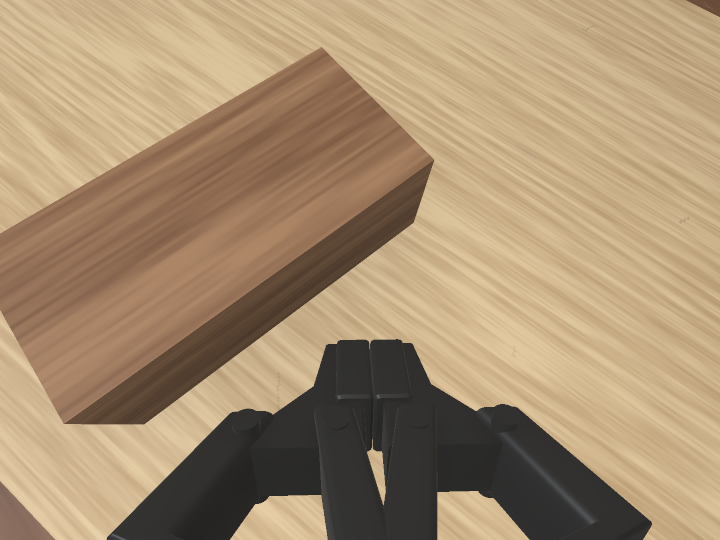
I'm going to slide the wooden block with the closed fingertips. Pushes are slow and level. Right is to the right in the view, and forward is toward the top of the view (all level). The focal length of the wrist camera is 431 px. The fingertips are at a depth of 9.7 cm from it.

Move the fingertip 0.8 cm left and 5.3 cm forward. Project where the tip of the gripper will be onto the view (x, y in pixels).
(337, 163)

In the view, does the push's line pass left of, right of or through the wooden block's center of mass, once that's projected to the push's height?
Right of it

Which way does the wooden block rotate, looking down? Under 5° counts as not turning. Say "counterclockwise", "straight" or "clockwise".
counterclockwise
